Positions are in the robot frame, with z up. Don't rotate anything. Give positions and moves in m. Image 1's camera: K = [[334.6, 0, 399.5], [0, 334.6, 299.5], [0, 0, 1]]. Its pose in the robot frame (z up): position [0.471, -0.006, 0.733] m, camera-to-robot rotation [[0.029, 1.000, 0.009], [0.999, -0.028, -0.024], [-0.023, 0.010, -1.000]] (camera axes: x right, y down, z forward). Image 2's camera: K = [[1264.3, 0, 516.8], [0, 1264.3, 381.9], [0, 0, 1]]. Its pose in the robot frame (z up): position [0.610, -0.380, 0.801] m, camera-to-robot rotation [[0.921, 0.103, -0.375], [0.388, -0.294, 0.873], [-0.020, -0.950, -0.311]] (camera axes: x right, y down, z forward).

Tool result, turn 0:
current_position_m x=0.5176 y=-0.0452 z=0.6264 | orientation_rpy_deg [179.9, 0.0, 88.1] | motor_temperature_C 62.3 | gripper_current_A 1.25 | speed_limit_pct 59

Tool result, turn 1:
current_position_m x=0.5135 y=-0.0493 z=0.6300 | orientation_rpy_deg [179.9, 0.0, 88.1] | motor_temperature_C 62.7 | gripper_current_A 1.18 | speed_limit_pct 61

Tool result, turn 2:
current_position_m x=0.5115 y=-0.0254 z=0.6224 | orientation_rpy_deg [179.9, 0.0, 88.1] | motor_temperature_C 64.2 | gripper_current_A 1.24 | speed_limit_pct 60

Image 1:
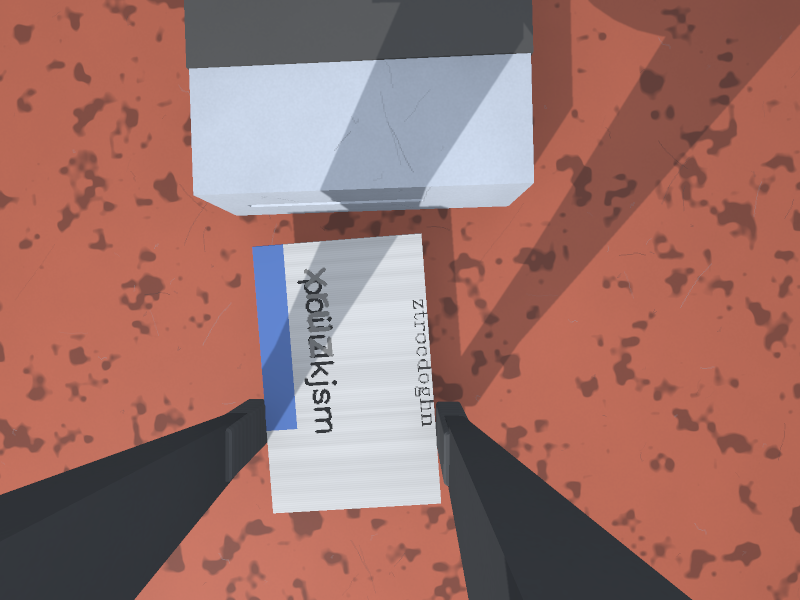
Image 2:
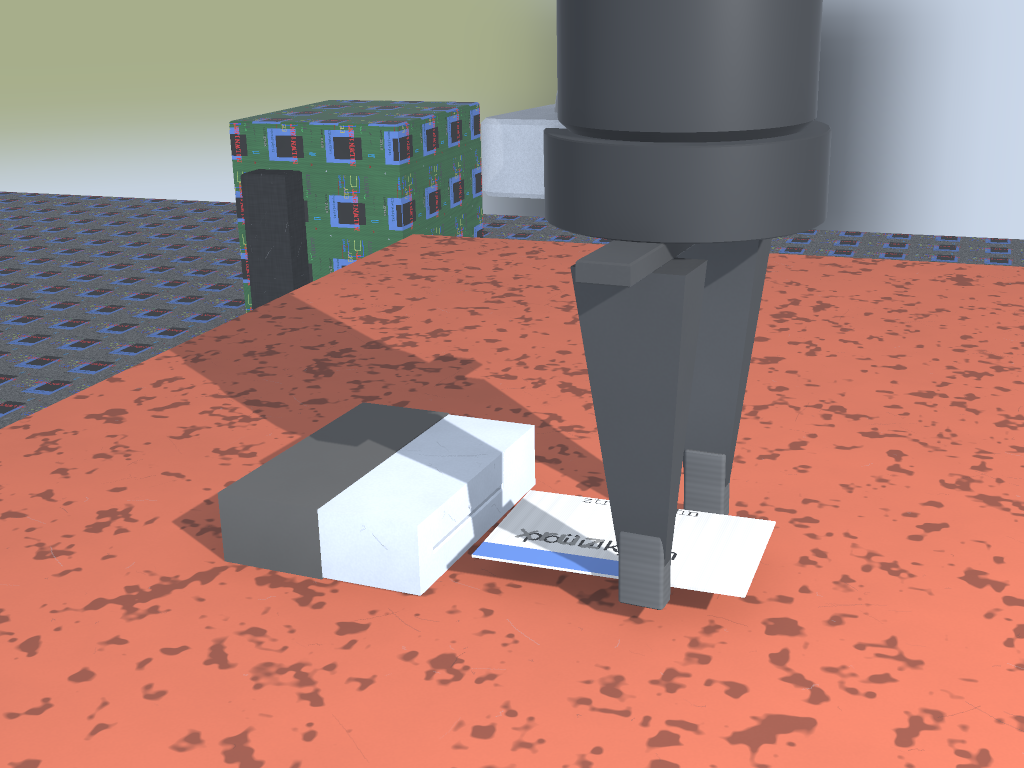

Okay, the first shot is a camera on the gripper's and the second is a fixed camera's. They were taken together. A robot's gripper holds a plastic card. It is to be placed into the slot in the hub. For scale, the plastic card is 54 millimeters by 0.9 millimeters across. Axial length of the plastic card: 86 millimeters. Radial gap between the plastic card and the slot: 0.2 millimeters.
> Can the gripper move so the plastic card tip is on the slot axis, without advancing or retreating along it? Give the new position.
x=0.5115 y=-0.0253 z=0.6224

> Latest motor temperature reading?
64.2 C
